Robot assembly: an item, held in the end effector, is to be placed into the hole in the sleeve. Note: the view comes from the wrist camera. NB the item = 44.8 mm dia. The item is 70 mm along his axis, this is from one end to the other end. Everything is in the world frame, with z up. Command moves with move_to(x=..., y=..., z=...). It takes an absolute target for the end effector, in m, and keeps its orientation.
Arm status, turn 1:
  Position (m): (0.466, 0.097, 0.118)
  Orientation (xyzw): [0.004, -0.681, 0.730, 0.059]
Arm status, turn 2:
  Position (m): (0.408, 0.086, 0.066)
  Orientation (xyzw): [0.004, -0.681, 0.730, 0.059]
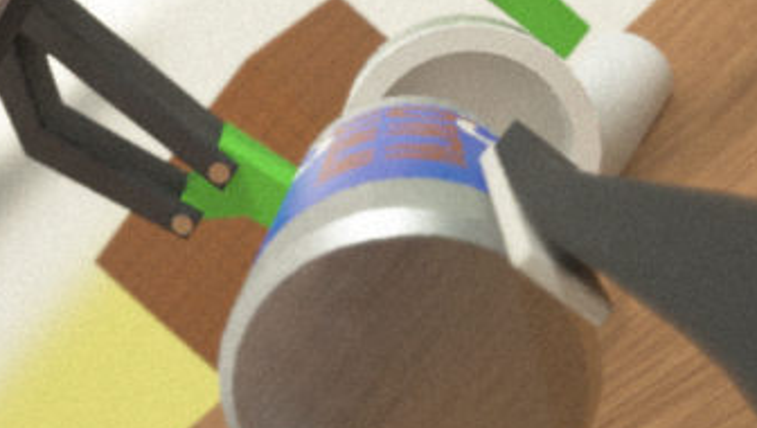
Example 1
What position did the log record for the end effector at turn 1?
(0.466, 0.097, 0.118)
